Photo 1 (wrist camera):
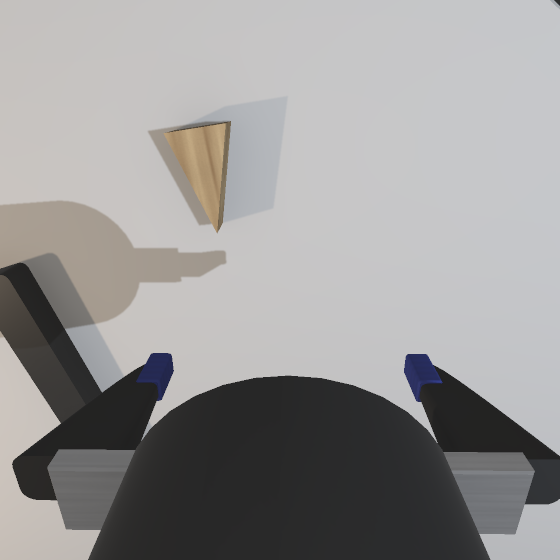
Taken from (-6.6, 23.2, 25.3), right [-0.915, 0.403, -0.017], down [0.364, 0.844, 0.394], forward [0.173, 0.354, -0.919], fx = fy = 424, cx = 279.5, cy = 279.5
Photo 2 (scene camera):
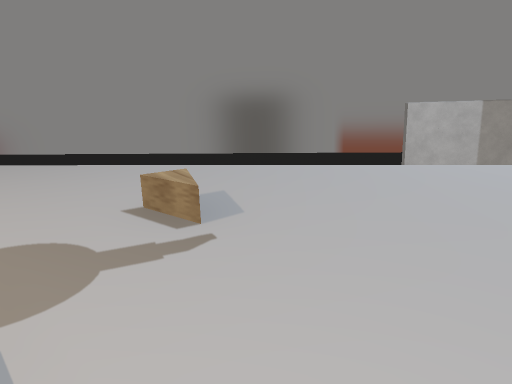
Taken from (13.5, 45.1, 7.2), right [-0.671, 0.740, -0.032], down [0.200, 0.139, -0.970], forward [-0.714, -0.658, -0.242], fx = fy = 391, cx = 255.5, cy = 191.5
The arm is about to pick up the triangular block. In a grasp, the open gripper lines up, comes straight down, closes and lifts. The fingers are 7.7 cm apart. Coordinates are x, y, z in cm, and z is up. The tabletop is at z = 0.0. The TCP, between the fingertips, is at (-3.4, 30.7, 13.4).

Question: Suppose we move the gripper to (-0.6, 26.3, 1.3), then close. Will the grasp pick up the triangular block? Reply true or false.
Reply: true
